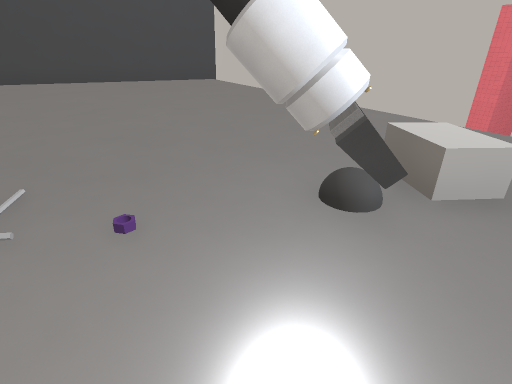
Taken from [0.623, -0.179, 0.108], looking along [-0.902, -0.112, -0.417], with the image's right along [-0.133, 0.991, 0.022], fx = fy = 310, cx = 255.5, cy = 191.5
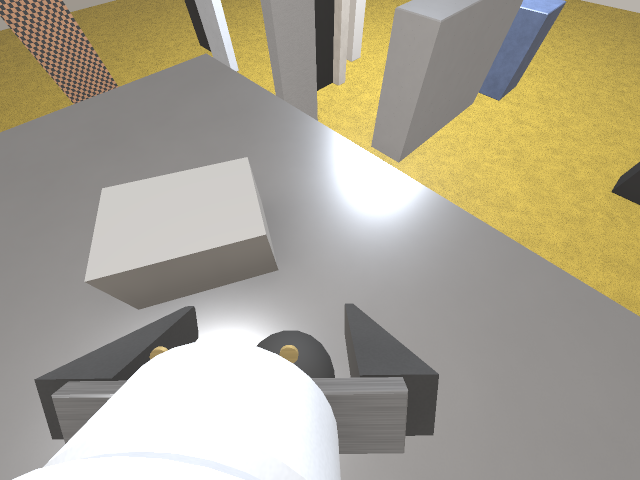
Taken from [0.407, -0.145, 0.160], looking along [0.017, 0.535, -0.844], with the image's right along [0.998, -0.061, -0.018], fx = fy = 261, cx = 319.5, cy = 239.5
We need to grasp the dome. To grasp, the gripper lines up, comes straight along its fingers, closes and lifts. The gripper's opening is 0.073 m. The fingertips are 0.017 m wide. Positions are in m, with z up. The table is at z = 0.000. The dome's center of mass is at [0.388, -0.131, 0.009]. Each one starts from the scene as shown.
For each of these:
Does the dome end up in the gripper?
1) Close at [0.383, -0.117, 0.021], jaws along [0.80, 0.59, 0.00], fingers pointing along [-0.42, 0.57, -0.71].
No.
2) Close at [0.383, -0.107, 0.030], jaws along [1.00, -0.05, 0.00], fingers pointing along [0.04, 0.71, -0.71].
No.
